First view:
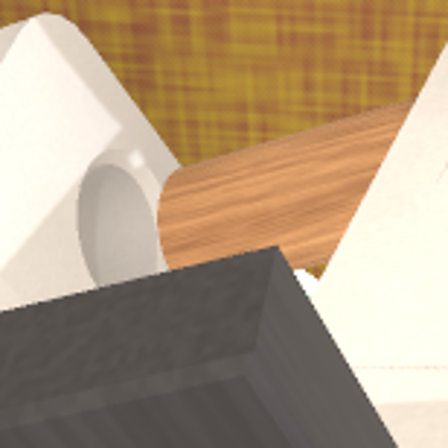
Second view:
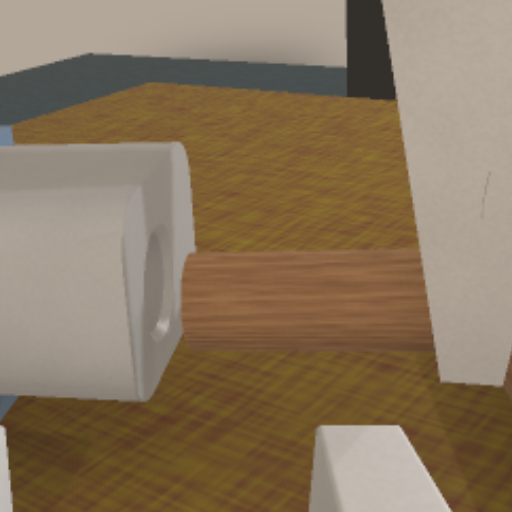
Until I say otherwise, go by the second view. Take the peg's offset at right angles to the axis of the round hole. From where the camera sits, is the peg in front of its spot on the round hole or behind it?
in front
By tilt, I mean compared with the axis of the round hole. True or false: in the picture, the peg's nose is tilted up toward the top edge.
False
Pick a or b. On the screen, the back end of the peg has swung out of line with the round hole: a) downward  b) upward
b
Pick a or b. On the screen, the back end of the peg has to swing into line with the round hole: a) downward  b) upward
a
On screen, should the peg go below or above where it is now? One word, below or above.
above
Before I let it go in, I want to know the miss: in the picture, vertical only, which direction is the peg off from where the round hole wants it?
Down
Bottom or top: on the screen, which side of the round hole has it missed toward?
bottom
